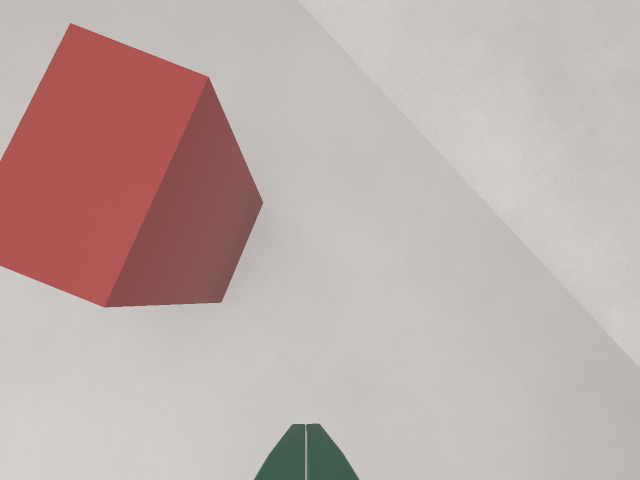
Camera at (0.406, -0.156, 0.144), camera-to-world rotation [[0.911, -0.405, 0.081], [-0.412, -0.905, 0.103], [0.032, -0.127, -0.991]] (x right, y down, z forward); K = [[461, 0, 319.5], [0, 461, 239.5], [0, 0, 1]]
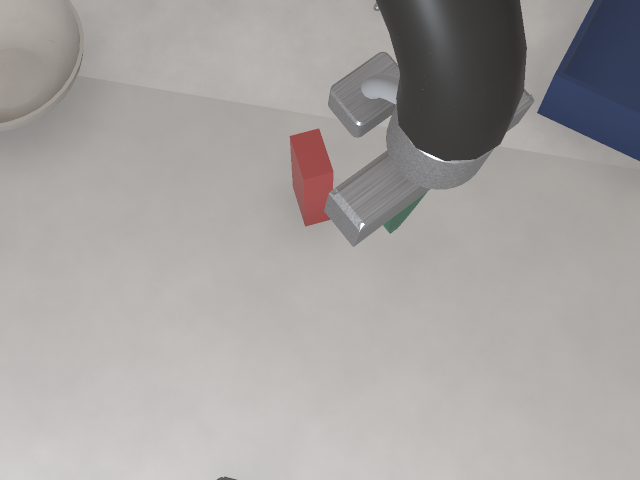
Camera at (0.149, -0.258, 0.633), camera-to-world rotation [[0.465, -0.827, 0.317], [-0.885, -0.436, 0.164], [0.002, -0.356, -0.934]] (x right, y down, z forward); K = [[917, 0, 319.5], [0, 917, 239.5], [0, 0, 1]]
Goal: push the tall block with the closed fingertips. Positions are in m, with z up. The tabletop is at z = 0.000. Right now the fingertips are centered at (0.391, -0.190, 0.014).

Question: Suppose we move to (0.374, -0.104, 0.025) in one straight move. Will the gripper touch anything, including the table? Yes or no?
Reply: Yes

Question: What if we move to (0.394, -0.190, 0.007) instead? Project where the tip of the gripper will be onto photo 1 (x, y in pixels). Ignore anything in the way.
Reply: (314, 425)

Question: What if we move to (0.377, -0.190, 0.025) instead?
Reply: (250, 478)
